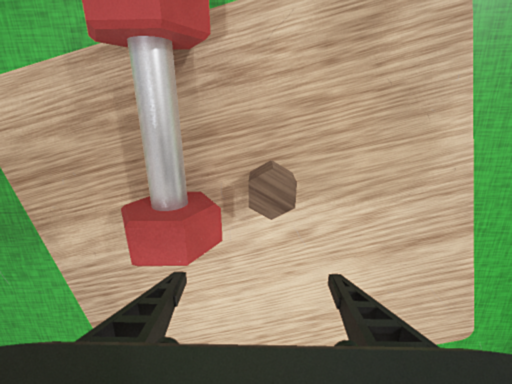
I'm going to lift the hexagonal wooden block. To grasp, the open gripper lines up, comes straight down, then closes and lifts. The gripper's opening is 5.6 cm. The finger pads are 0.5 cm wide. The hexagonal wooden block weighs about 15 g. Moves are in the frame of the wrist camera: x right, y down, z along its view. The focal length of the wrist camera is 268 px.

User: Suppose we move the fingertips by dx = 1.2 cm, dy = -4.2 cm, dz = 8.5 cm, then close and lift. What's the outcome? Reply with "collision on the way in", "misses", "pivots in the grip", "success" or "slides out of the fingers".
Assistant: success

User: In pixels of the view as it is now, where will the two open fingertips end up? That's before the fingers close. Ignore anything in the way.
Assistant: (234, 180) and (312, 181)
